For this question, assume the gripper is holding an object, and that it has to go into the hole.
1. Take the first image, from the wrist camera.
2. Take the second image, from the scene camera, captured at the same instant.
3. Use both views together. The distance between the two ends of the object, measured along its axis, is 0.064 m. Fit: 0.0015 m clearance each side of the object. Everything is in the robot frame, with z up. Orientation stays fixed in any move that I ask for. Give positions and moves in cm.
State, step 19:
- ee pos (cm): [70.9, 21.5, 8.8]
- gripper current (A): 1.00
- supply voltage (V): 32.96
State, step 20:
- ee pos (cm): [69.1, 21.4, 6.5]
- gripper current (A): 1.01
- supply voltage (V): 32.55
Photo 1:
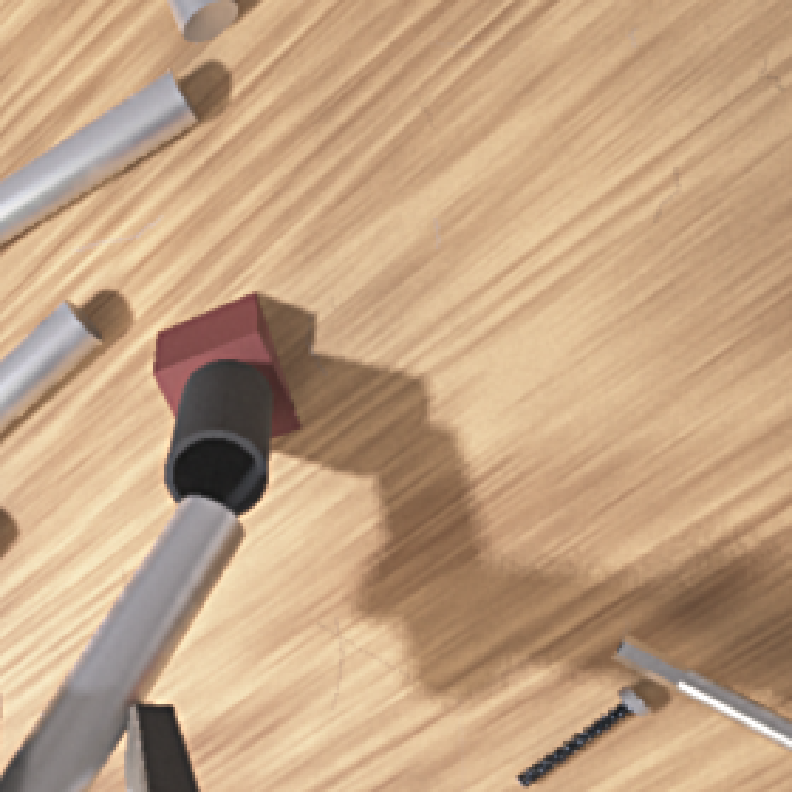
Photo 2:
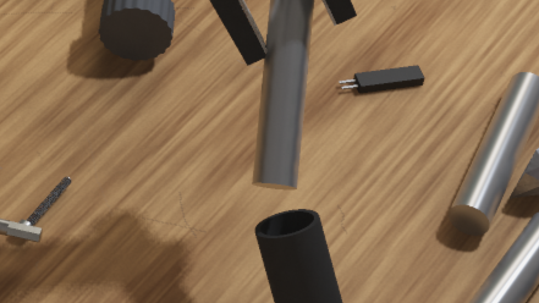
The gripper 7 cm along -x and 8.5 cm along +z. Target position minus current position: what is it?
[-7.0, 0.0, 8.5]
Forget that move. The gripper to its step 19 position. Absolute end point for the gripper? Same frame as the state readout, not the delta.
[70.9, 21.5, 8.8]
